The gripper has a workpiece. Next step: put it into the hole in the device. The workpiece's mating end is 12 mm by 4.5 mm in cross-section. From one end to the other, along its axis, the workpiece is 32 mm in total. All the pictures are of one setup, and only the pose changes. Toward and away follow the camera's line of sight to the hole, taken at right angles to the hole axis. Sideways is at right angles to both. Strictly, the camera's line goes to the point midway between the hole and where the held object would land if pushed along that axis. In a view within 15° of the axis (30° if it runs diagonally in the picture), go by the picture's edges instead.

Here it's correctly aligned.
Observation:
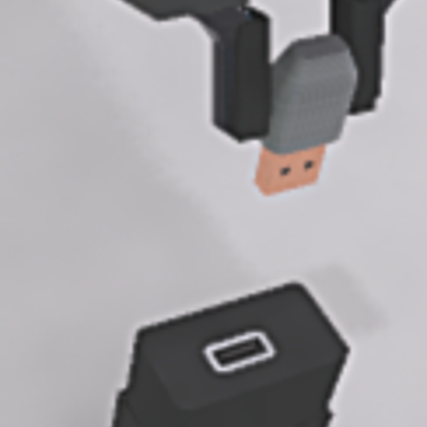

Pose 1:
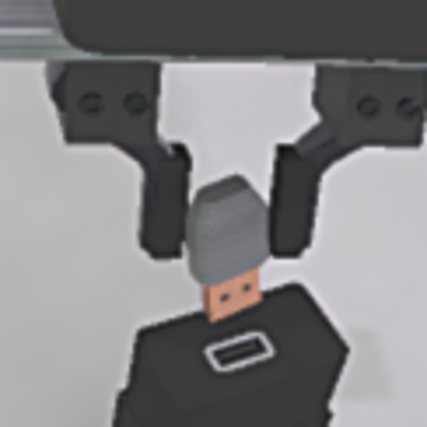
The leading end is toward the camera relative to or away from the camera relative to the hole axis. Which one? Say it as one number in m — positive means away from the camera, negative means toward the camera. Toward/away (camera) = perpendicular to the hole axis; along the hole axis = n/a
0.0010

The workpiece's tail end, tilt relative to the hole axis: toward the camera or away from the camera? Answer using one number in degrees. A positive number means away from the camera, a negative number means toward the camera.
0

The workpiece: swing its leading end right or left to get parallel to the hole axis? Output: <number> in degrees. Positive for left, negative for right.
13

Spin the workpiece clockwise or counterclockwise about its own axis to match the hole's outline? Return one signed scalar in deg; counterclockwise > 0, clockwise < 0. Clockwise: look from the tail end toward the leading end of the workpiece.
0
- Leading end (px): (231, 305)
